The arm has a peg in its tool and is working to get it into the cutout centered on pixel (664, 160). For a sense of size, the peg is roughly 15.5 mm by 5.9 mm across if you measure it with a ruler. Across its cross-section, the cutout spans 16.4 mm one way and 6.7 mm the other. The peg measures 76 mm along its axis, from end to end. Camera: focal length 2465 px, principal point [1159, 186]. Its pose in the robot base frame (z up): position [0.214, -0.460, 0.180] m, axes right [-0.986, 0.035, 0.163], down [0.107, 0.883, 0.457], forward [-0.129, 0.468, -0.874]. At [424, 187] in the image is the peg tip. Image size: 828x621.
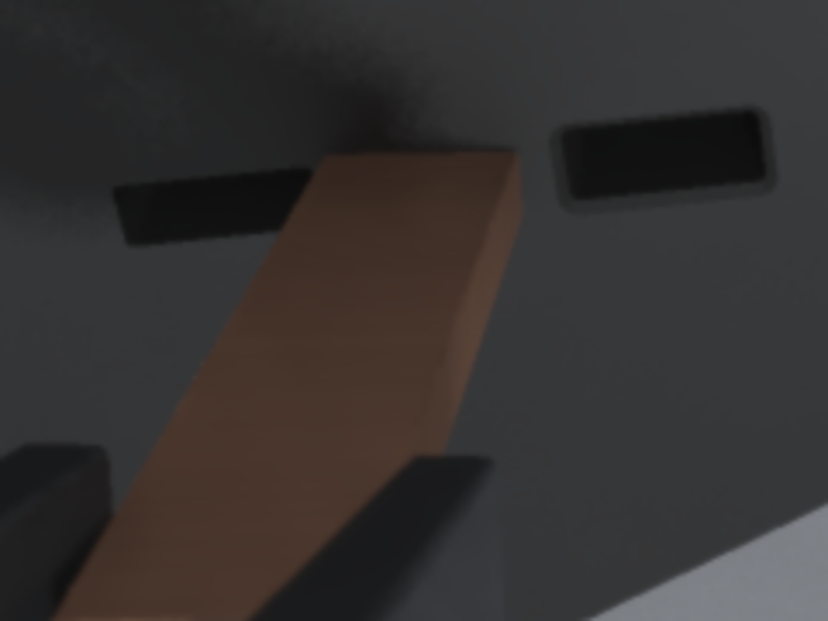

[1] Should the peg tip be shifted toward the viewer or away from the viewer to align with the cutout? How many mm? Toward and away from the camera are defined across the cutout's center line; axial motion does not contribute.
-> toward, 4.5 mm
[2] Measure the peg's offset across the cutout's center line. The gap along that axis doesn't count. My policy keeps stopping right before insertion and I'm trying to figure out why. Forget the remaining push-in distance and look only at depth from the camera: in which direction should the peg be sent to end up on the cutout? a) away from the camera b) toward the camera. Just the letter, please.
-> b
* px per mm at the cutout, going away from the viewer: 10.7
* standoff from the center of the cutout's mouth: 0.9 mm
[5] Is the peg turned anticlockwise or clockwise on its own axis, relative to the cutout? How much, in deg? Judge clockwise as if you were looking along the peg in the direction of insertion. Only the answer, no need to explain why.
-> clockwise, 4.5°
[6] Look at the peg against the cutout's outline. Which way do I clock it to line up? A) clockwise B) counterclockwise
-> B
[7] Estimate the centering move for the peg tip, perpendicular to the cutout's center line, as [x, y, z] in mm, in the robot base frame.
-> [-19.5, 0.3, 0.0]
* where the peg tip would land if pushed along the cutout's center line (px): [425, 182]
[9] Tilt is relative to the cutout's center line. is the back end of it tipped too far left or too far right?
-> left
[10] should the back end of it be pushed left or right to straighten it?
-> right
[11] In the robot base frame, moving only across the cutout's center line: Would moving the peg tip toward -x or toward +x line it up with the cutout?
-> -x
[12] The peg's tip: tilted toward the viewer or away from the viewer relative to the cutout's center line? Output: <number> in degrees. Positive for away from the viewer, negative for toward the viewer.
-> 7.1
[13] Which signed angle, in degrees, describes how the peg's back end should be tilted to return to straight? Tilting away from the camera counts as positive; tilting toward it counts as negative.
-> +7.1°
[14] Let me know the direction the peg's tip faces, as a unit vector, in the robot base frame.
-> [-0.03, 0.13, -0.99]
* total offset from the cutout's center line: 19.5 mm
